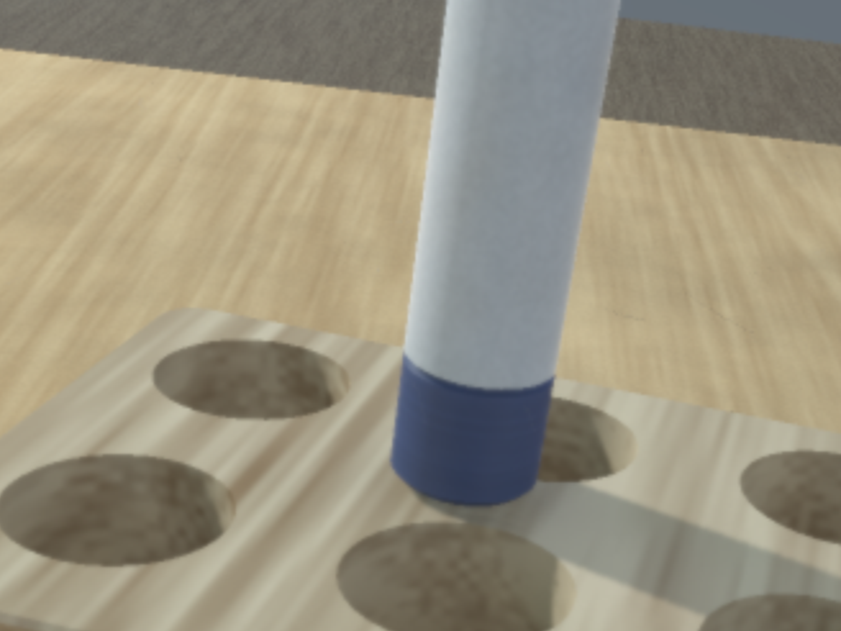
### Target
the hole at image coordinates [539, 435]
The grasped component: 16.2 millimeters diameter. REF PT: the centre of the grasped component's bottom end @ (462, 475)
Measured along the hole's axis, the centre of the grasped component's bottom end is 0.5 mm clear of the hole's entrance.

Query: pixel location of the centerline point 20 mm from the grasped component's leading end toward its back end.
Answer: (488, 305)

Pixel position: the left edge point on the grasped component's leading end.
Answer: (398, 465)

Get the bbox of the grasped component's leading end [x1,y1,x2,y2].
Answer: [398, 445, 526, 506]

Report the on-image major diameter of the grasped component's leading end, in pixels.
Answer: 129 px

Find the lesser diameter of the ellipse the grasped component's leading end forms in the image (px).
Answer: 58 px

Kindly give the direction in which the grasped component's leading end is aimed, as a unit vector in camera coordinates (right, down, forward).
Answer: [-0.16, 0.87, 0.46]

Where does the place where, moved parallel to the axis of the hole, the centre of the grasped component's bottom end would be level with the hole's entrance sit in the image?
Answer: (462, 478)

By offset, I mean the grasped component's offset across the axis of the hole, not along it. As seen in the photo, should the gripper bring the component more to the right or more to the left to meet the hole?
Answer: It should bring it more to the right.

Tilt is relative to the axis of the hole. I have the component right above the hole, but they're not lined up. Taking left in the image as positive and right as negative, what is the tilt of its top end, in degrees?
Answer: -2°

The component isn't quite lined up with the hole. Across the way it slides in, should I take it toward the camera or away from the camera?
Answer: away

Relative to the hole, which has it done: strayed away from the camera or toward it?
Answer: toward

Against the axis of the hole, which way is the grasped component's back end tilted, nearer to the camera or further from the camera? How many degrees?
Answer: 0°
